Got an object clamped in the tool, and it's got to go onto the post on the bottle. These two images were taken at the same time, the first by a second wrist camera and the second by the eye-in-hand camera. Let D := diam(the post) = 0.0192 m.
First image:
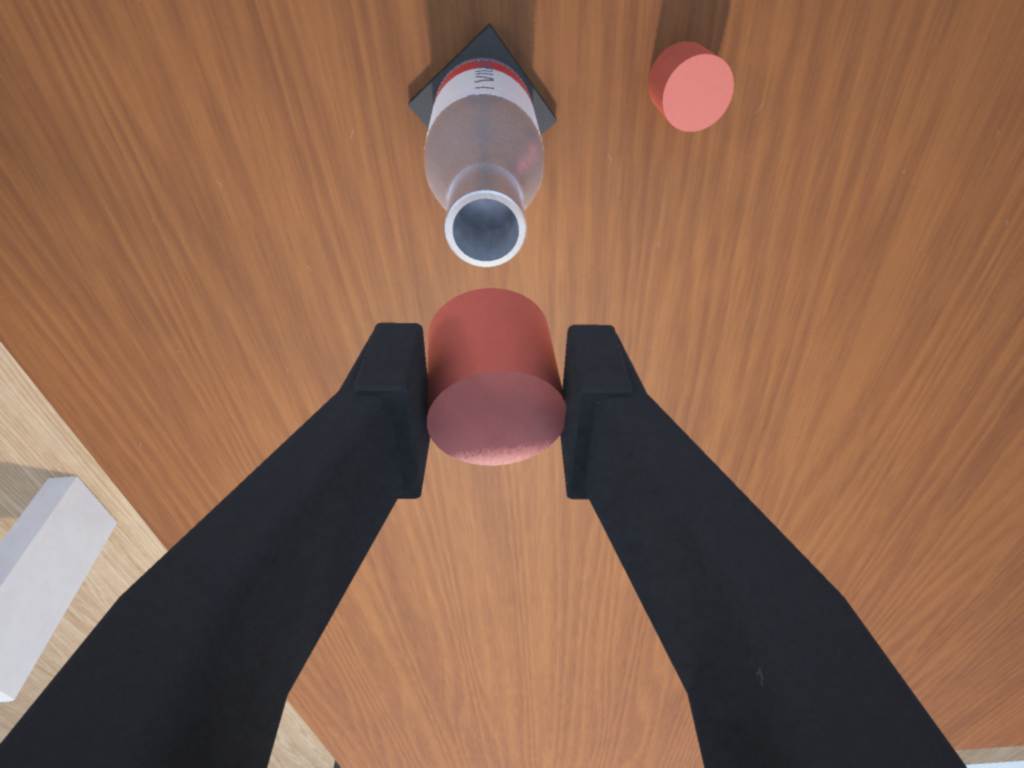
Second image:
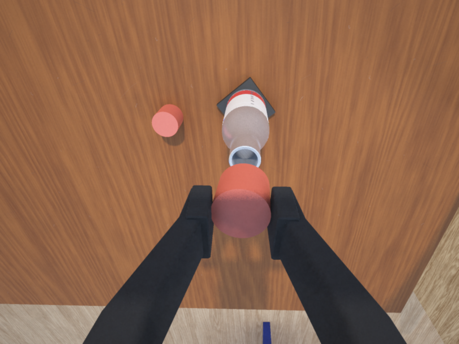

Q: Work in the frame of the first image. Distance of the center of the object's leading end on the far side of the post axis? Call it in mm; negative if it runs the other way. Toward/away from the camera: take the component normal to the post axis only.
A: 5.9

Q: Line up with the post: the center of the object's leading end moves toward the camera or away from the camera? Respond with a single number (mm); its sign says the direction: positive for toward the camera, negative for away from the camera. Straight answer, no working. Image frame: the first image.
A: 5.9

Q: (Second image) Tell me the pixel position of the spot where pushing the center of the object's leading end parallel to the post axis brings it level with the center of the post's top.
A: [244, 152]

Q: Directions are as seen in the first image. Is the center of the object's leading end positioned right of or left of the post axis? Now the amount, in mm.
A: 0.2 mm right

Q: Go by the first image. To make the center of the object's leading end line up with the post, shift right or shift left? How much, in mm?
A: 0.2 mm left

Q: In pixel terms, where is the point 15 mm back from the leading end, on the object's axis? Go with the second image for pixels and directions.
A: [241, 204]

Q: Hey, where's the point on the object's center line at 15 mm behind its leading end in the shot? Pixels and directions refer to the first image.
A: [494, 391]

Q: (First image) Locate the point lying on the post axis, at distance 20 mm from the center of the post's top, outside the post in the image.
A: [486, 273]

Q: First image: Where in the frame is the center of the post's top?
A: [485, 231]

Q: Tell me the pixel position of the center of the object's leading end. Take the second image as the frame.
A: [244, 186]

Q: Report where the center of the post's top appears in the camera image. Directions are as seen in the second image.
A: [244, 160]

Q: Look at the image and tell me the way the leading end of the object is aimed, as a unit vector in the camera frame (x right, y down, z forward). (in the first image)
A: [-0.10, -0.71, 0.70]

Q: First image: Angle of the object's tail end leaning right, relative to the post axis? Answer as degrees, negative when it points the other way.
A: 3

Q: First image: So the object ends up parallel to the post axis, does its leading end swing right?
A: Yes

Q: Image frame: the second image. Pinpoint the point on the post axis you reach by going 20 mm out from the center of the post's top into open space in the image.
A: [244, 179]

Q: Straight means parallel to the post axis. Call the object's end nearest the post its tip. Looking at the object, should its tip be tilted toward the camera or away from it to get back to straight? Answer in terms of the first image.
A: away

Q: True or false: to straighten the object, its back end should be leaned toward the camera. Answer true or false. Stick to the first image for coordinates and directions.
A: true

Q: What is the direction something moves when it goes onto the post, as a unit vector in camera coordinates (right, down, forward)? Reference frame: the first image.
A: [-0.05, -0.66, 0.75]

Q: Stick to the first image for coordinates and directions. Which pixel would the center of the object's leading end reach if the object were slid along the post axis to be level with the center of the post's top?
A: [487, 254]

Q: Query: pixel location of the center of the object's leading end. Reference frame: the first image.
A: [488, 337]

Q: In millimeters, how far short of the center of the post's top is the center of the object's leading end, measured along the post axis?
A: 34.6 mm

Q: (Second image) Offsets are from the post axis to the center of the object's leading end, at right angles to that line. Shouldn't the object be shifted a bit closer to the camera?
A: No

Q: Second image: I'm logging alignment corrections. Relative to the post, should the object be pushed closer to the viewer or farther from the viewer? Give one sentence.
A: It should be pushed farther from the viewer.
